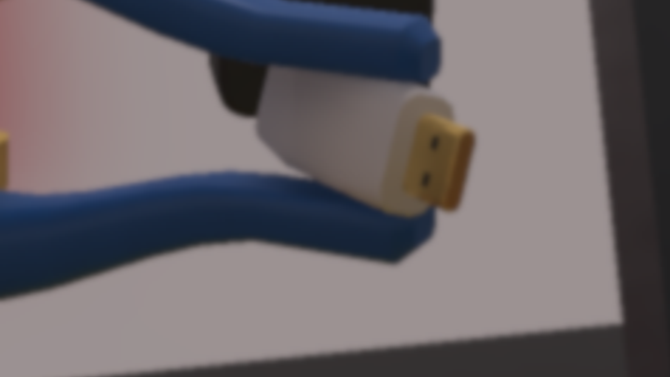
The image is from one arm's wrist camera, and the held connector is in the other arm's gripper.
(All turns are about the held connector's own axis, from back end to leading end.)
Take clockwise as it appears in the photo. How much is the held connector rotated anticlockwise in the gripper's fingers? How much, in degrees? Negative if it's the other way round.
-15
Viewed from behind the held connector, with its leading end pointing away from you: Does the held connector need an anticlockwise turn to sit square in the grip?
No
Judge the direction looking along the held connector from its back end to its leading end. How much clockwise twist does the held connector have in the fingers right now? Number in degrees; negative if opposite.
-15
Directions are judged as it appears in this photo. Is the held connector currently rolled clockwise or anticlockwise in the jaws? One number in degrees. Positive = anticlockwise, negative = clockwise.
-15
